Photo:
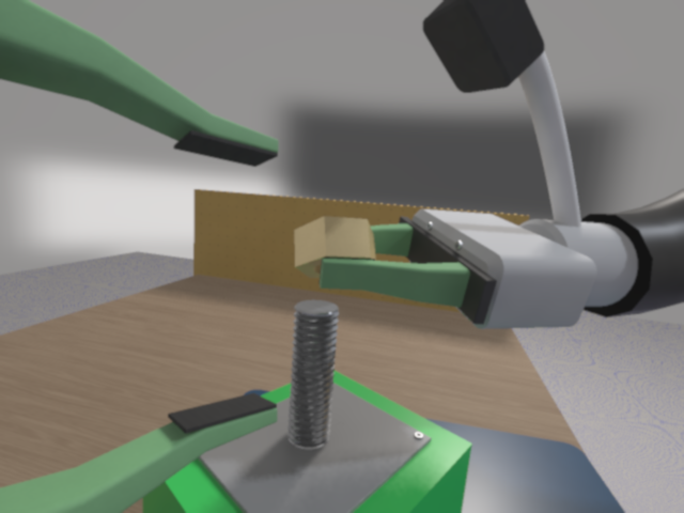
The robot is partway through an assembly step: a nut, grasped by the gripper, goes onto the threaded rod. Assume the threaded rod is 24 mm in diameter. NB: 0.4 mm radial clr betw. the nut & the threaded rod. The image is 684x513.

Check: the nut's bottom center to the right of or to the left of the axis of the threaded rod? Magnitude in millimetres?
right, 9 mm
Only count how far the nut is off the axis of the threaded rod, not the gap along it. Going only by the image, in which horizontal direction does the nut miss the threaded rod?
Rightward
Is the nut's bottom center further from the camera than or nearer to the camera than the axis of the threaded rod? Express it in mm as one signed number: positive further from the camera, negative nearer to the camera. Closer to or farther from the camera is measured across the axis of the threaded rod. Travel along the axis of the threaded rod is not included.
2
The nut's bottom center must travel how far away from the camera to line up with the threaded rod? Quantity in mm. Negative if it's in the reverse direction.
-2
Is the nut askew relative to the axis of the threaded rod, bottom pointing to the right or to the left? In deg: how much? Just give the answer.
right, 7 degrees
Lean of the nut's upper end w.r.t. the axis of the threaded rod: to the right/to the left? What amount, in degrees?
left, 7 degrees
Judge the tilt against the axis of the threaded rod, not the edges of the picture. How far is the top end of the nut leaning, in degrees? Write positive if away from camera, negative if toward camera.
+28°
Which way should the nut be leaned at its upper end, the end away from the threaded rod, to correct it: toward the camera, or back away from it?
Toward the camera
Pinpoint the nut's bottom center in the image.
[337, 268]
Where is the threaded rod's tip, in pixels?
[317, 306]
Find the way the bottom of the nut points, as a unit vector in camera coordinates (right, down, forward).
[0.06, 0.95, -0.31]
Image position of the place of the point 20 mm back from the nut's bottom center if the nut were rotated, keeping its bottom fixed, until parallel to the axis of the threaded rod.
[340, 230]
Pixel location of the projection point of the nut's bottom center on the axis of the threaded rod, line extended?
[319, 268]
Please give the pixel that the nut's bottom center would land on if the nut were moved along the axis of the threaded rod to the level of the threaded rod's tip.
[334, 306]
